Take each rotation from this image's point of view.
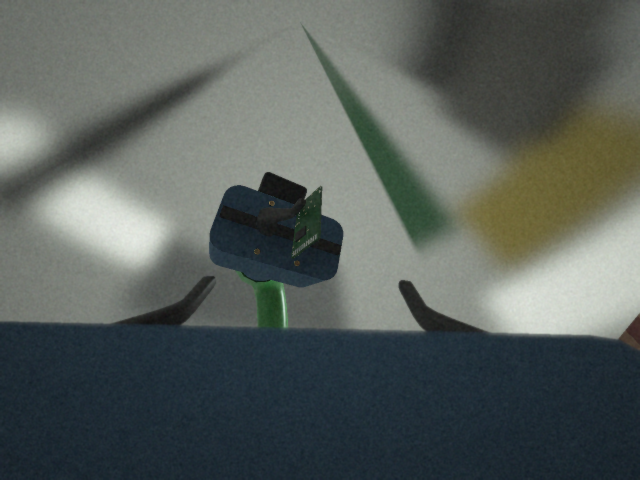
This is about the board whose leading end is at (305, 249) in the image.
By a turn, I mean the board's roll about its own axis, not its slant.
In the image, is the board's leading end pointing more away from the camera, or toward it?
Toward
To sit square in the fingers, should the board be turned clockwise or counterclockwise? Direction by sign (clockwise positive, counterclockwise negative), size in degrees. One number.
-16
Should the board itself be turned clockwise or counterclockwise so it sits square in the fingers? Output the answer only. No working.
Counterclockwise
